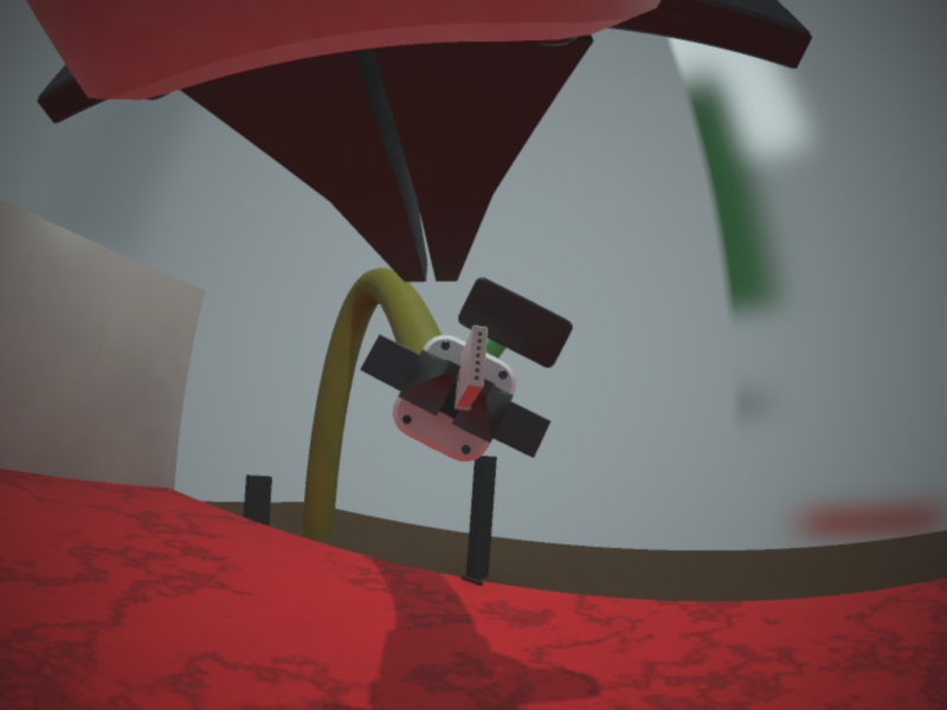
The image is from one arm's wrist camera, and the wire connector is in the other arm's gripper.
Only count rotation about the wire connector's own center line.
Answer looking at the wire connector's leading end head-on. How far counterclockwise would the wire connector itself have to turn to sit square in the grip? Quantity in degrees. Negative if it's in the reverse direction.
-20.7

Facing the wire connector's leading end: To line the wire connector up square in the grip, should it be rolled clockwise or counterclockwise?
Clockwise

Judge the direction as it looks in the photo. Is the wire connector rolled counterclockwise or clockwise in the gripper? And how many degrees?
Counterclockwise, 20.7°
